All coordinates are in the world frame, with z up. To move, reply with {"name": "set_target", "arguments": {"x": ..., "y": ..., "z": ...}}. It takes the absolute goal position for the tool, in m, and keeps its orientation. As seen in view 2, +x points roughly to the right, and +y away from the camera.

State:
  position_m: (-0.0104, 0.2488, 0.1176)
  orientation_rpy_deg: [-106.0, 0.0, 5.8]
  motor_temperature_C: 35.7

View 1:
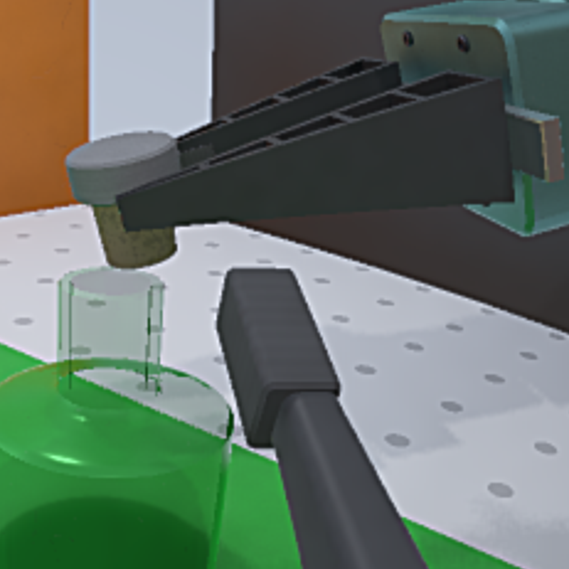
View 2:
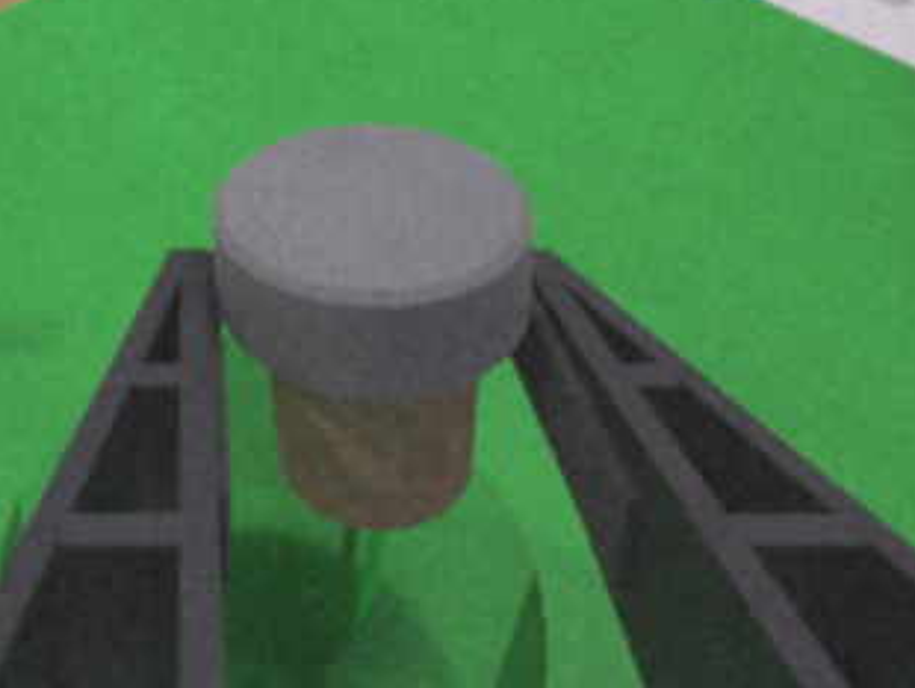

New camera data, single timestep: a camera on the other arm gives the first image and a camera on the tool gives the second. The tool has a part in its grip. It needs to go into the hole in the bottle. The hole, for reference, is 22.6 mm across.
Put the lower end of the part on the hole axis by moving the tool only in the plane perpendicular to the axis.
{"name": "set_target", "arguments": {"x": -0.0205, "y": 0.2576, "z": 0.1176}}
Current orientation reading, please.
[-106.0, 0.0, 5.8]
